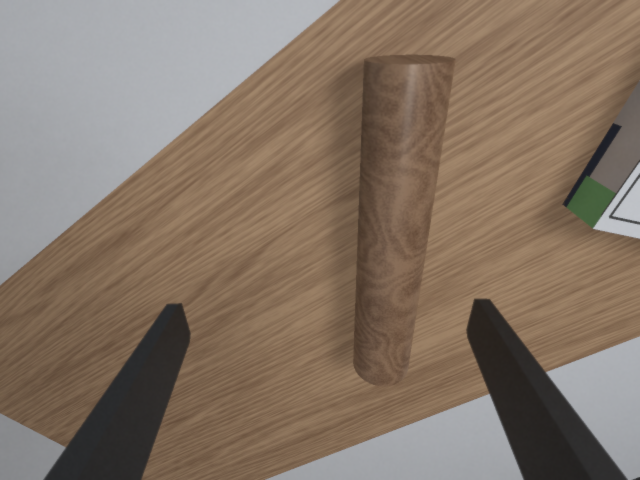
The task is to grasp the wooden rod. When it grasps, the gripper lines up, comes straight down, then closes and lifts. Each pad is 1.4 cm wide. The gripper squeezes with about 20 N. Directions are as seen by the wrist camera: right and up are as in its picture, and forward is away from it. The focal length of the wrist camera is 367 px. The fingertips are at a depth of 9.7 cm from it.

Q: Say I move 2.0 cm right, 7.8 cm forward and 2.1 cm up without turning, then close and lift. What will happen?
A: It's held firmly, and lifts cleanly.
